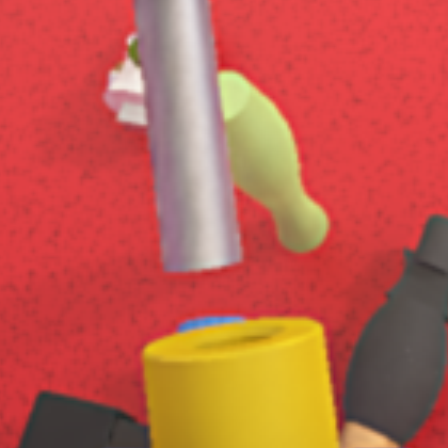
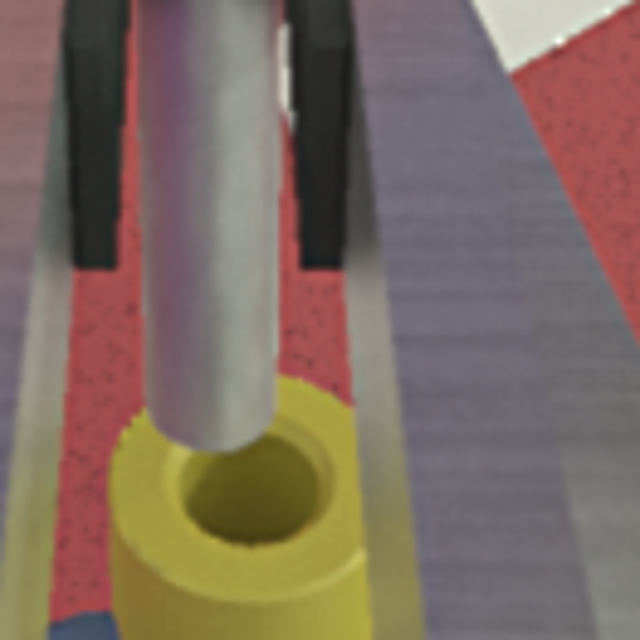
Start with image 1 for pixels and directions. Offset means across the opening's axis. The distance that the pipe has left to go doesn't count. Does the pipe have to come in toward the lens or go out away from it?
in
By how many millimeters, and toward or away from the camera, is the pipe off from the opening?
1.5 mm away from the camera.
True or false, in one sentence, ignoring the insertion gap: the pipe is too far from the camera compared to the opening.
True, it is too far from the camera.
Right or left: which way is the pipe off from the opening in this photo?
It's off to the left.
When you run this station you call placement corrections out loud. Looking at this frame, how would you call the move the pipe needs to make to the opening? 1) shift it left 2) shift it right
2
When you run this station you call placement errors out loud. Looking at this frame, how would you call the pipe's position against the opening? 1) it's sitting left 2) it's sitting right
1
